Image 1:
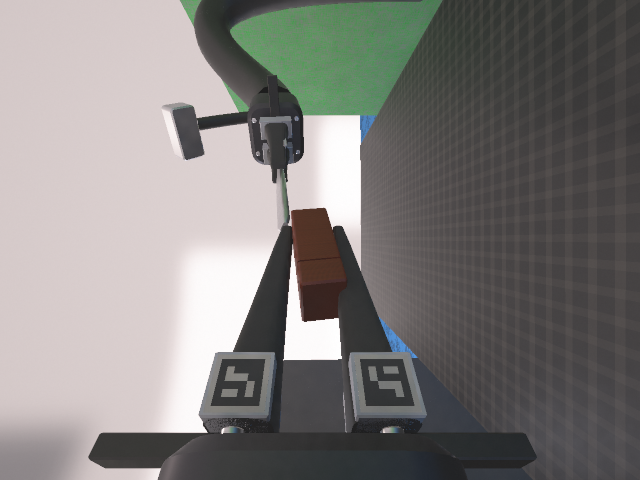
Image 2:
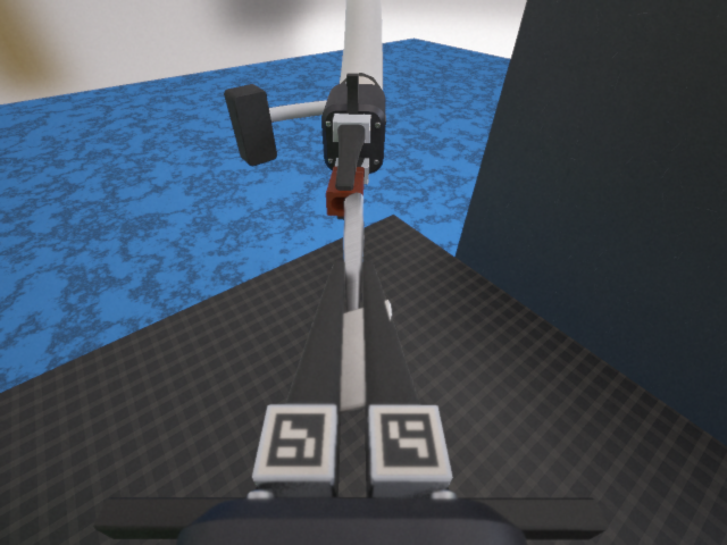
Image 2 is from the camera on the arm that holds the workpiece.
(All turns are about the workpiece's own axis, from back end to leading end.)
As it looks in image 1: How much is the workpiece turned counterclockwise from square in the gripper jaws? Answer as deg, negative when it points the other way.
-24
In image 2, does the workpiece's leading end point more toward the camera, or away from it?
away
